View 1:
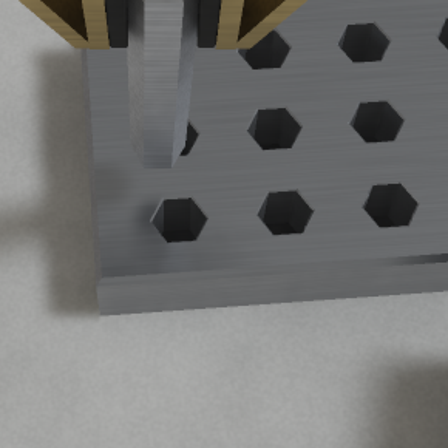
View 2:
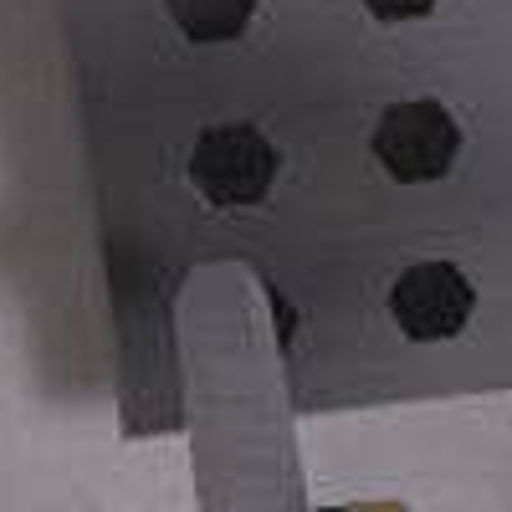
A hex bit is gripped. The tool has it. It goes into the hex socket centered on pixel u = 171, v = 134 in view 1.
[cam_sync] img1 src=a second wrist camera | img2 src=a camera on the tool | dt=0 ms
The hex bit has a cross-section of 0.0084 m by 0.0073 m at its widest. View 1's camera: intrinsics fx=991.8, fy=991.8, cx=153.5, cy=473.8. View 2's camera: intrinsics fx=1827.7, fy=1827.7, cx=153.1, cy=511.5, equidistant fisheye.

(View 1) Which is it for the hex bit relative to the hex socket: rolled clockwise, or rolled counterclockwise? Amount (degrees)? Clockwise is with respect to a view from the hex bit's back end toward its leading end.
5° clockwise
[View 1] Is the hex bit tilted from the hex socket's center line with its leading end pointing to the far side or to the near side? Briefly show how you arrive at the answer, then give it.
If it were straight, the hex bit would be seen about 35° from end-on
It's seen about 23° from end-on
Its back end leans 35 - 23 = 12° to the near side, so its leading end points to the far side
Answer: far side
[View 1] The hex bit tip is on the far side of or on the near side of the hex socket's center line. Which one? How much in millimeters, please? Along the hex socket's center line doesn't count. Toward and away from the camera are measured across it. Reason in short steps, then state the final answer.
View 1: leading end at (157, 146), hex socket at (171, 134)
View 2: leading end at (219, 294), hex socket at (232, 167)
Let g be the gap along the axis, d the offset away from view 1's camera, and s the offset to the right in view 1
s ≈ -2.2 mm
In view 1 it looks -1.8 mm out along the axis: 0.58 g + 0.81 d + 0.01 s = -1.8
In view 2 it looks 10.7 mm out along the axis: 0.27 g - 0.95 d + 0.18 s = 10.7
Solving: g = 9.5 mm, d = -9.0 mm
Answer: 9.0 mm to the near side
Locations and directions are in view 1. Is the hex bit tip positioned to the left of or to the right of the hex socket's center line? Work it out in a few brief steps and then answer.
Leading end at (157, 146), hex socket at (171, 134)
Gap along the axis ≈ 9.7 mm
Pushed straight in, it lands at (157, 182)
Its miss has a component of 13.2 px left
Scale that way ≈ 6.1 px/mm
Offset = 13.2 / 6.1 = 2.2 mm
Answer: left
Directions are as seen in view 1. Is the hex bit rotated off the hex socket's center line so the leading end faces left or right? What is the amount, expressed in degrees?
1° left
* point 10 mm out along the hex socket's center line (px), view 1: (172, 95)
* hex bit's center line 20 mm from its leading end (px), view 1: (159, 86)
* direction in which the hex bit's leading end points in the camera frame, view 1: [-0.01, 0.07, 1.00]
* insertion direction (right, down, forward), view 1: [0.01, 0.29, 0.96]
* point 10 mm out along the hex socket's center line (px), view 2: (240, 196)
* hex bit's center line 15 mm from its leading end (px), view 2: (234, 390)
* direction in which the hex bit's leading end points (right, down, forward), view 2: [-0.05, -0.62, 0.79]
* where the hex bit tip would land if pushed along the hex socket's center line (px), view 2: (213, 261)
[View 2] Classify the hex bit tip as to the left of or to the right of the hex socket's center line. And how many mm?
3.5 mm left
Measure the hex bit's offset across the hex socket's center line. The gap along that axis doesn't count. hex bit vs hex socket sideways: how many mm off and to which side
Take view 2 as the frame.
3.5 mm, left
